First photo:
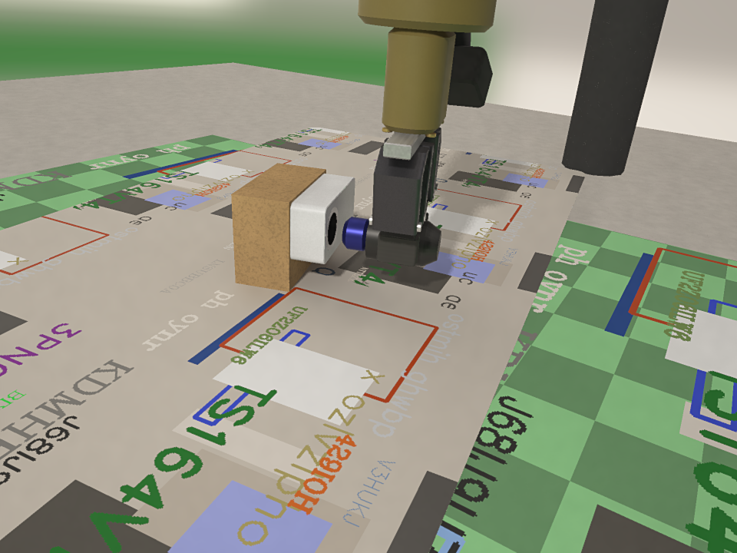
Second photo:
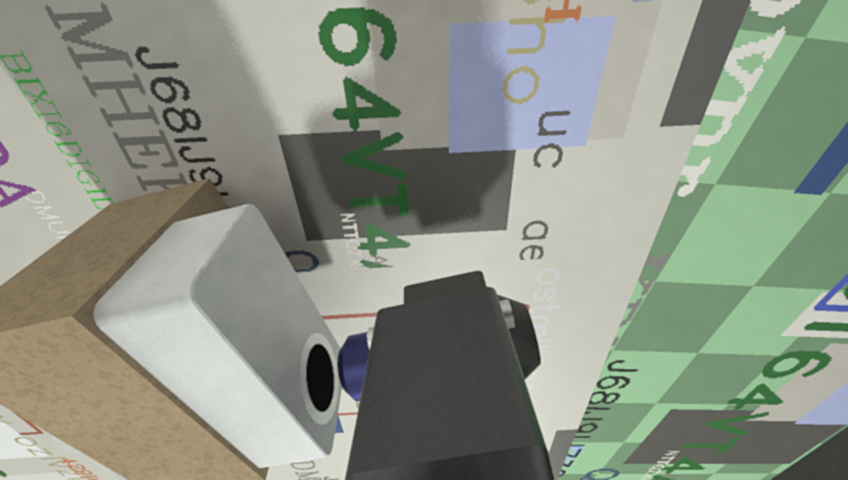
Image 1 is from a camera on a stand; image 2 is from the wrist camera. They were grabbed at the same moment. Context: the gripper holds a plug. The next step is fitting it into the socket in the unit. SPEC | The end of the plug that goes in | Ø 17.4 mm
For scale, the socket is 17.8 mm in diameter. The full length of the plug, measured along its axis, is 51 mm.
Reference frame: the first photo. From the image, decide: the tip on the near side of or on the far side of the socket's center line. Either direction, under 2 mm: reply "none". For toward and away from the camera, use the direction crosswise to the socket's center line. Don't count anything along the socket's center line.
none
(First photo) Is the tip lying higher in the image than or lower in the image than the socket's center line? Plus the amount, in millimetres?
0.8 mm lower
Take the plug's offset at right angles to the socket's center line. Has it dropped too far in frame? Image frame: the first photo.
Yes
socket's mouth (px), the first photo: [332, 228]
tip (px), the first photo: [345, 232]
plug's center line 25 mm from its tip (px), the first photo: [390, 238]
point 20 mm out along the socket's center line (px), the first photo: [368, 234]
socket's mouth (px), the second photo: [321, 376]
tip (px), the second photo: [346, 369]
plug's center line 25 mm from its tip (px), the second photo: [435, 351]
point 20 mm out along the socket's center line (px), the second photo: [391, 363]
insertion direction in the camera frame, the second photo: [-0.97, 0.22, 0.10]
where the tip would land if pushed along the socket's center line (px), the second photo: [321, 373]
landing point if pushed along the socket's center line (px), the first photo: [332, 230]
